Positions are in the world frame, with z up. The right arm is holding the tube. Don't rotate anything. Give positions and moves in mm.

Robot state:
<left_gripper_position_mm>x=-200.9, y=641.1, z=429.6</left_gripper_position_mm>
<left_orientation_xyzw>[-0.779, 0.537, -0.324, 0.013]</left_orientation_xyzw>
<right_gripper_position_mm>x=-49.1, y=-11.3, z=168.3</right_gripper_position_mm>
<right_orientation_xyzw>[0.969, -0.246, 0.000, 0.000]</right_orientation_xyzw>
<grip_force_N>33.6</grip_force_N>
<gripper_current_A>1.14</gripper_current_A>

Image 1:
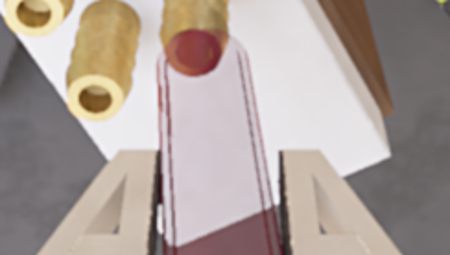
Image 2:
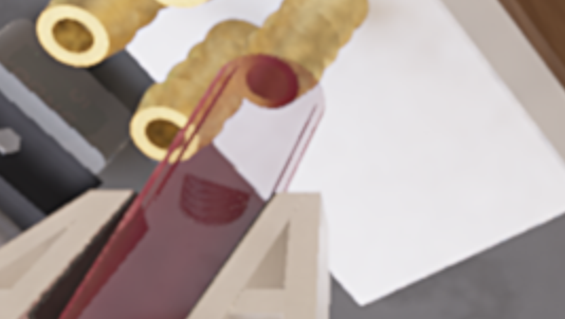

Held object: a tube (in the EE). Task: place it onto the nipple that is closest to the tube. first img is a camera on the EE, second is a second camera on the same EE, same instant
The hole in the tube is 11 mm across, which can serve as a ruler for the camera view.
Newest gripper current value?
1.14 A

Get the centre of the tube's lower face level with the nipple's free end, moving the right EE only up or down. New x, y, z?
x=-49.1, y=-11.3, z=166.1
